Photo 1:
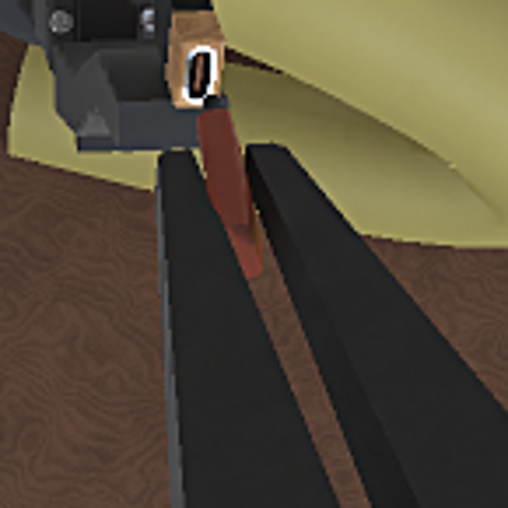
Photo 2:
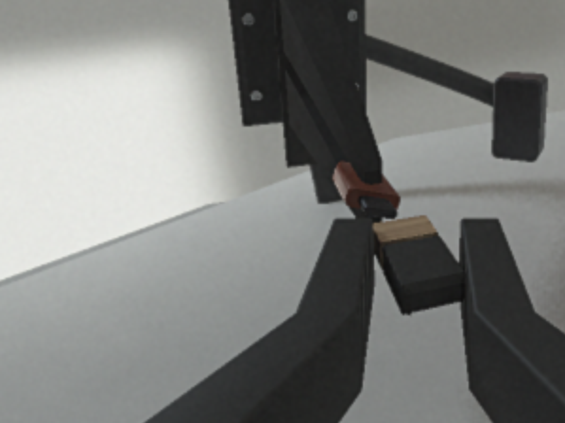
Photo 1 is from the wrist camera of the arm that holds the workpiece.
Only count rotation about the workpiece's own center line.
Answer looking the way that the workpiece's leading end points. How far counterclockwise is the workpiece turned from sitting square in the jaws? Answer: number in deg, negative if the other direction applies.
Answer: 18.8
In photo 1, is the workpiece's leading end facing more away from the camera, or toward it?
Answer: away
